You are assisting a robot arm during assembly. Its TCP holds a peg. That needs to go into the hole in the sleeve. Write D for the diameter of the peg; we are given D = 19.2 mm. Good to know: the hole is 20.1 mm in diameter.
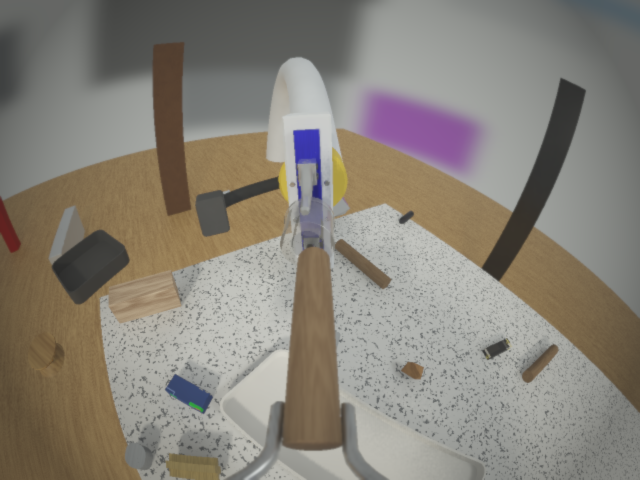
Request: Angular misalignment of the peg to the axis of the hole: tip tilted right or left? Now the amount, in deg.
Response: 1° left
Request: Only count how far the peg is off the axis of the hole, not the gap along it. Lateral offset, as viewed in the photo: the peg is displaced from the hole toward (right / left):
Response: Right
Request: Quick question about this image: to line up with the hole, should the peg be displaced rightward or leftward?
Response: It should be displaced leftward.
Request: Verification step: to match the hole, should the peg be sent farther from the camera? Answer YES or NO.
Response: NO
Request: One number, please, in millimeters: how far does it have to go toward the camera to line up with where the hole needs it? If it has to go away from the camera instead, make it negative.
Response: +2 mm
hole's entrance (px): (307, 246)
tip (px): (313, 260)
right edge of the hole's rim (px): (323, 247)
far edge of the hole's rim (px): (306, 259)
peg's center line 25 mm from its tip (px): (313, 289)
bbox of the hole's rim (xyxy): [291, 232, 323, 259]
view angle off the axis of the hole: 33°
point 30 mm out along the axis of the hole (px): (304, 277)
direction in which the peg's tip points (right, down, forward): [-0.01, -0.52, 0.85]
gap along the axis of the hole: 12 mm
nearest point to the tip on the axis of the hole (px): (306, 257)
